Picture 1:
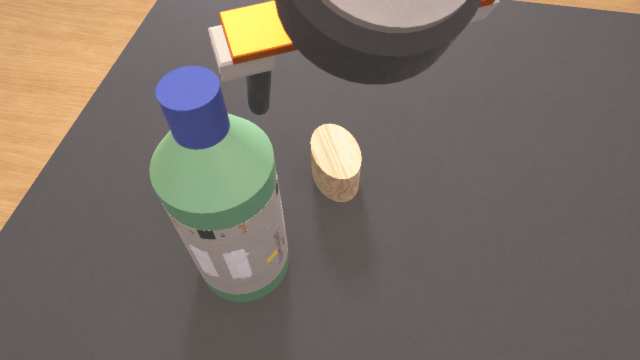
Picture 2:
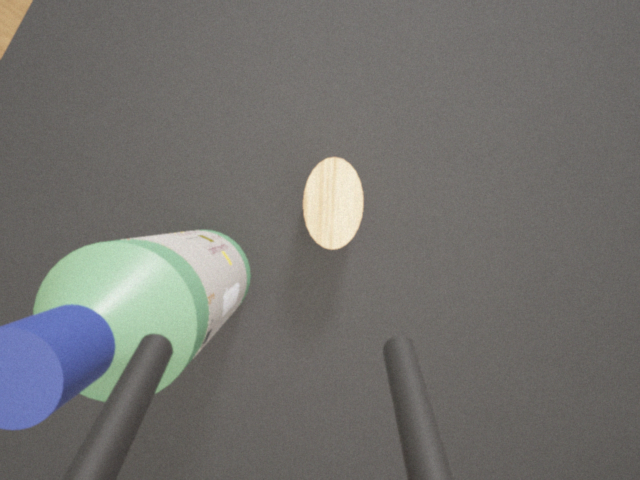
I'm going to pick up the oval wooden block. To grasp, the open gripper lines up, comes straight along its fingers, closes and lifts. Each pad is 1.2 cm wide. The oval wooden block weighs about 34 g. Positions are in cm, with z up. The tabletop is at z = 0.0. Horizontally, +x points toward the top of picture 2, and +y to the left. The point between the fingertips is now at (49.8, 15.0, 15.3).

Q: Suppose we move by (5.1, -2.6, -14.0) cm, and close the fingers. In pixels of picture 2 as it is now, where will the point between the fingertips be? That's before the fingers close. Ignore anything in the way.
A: (337, 202)

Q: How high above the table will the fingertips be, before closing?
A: 1.4 cm

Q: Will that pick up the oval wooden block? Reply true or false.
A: true
